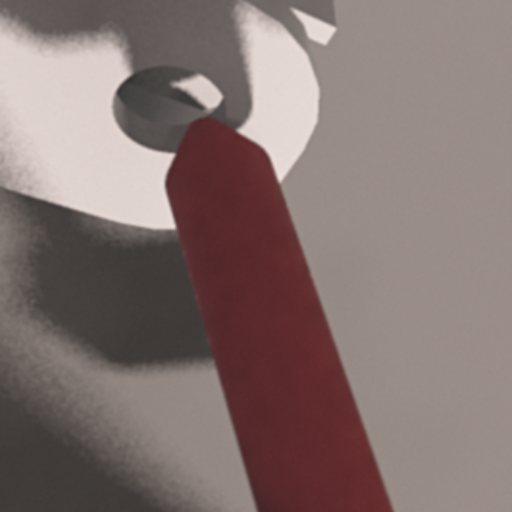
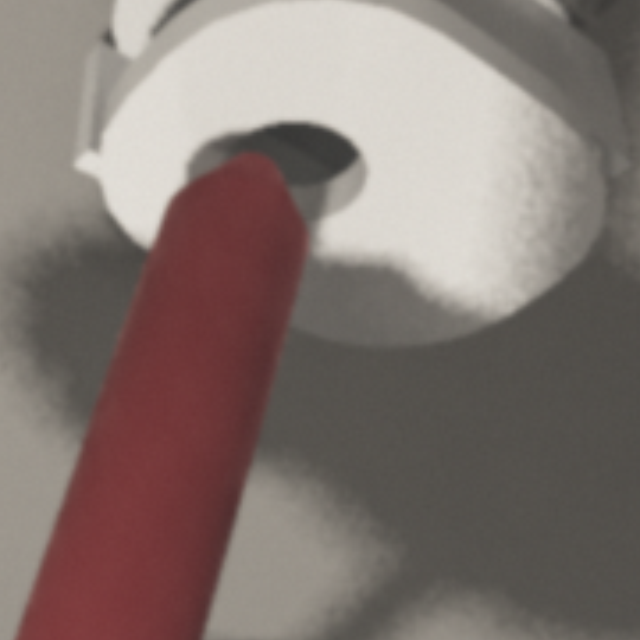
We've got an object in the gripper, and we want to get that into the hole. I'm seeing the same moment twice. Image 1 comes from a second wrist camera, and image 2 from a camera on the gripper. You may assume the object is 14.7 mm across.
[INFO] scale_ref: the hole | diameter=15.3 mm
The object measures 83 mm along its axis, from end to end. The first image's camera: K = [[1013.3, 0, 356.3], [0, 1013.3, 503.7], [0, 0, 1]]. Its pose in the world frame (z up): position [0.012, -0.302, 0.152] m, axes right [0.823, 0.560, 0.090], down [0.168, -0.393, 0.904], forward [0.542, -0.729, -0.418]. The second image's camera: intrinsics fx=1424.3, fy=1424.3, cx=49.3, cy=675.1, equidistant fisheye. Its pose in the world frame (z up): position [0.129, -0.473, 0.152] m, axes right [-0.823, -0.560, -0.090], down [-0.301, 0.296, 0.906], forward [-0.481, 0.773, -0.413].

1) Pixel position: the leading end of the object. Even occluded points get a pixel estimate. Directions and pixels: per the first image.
(204, 131)
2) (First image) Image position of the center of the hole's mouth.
(169, 111)
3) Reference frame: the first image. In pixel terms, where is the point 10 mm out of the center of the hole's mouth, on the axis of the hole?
(170, 168)
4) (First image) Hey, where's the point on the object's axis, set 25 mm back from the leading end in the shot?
(249, 273)
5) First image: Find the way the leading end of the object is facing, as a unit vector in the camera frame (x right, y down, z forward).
[-0.29, -0.87, 0.41]
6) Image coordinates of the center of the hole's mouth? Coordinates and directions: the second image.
(294, 173)
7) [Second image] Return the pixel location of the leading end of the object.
(254, 170)
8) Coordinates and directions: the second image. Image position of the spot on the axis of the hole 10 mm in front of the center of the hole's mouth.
(295, 243)
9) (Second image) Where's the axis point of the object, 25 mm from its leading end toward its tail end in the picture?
(198, 354)
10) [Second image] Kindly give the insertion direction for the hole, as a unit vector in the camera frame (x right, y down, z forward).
[0.09, -0.91, 0.41]
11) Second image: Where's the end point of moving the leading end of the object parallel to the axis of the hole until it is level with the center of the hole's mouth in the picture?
(254, 156)
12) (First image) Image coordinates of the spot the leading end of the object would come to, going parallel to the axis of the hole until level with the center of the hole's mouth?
(203, 120)
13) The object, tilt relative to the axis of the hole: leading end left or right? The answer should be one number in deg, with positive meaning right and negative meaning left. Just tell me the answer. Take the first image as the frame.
-11
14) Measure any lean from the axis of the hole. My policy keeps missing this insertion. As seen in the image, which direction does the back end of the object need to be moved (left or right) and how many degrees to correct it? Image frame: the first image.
Left, 11 degrees
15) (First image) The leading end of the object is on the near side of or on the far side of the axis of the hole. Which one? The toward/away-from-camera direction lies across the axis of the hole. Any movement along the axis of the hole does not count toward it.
far side
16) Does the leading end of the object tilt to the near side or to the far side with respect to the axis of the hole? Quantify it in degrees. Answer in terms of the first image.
2° to the far side
